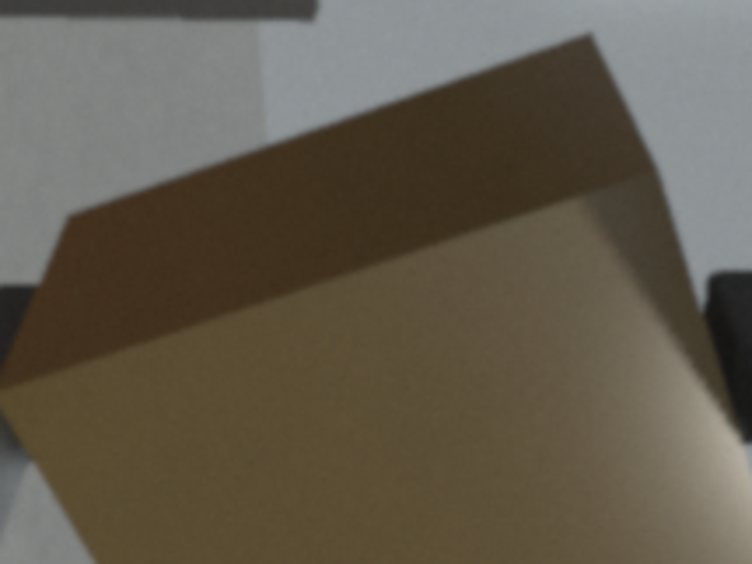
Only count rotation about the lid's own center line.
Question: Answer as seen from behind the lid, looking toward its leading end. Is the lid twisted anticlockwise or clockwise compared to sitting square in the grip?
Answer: anticlockwise

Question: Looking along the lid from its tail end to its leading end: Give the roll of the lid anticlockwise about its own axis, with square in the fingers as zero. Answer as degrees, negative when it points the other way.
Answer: 19.2

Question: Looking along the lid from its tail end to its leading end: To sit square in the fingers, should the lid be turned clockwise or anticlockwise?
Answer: clockwise

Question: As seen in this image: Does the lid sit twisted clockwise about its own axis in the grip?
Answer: no
